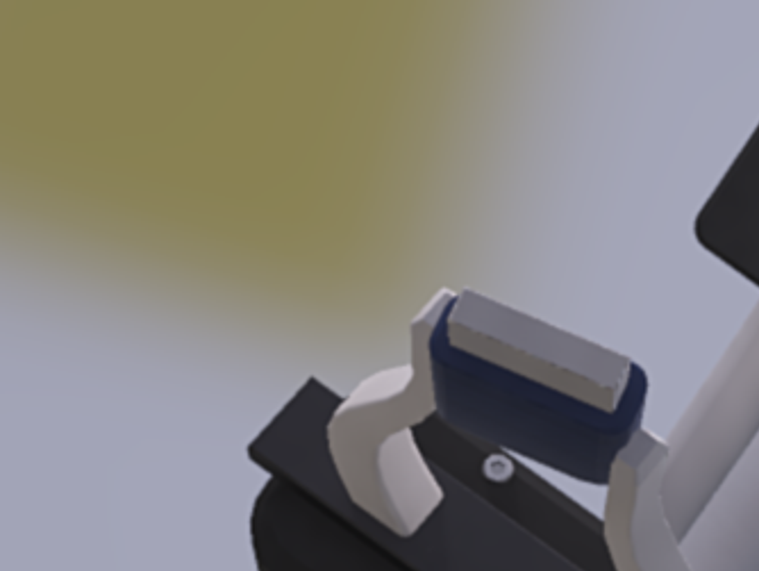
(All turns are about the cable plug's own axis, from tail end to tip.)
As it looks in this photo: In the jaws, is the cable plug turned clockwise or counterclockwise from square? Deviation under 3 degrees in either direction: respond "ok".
counterclockwise

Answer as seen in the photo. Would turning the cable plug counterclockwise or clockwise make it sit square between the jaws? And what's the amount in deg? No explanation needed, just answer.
clockwise, 13 degrees

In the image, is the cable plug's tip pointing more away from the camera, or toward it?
toward
